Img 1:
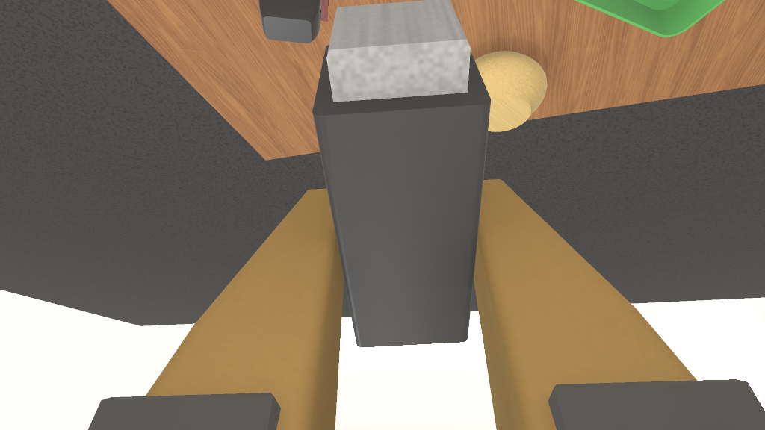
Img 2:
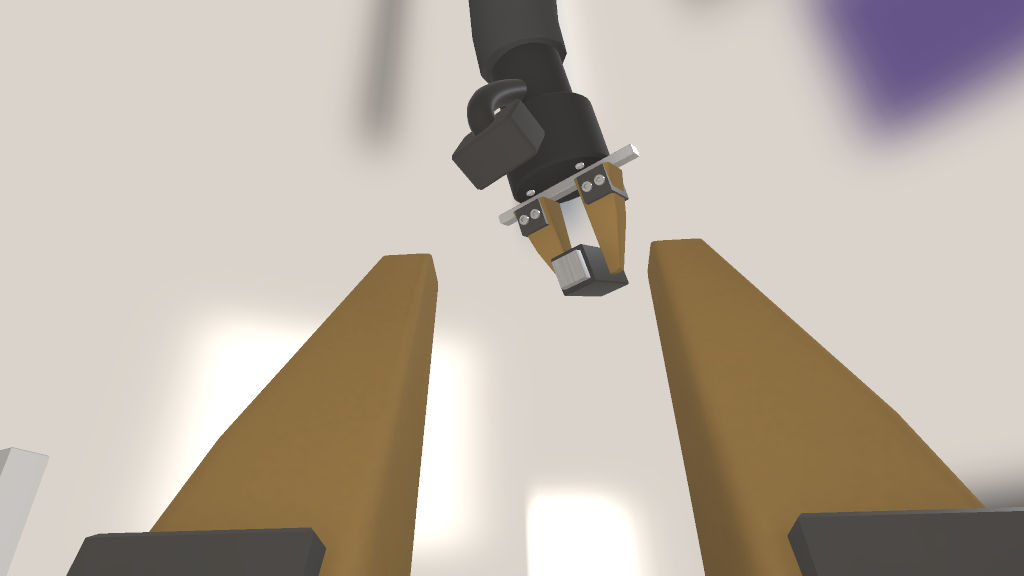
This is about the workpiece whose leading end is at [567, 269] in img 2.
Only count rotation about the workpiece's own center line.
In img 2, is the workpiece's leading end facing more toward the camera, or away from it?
toward
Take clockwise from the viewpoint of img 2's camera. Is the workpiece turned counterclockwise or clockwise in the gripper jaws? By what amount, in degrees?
1.4° counterclockwise
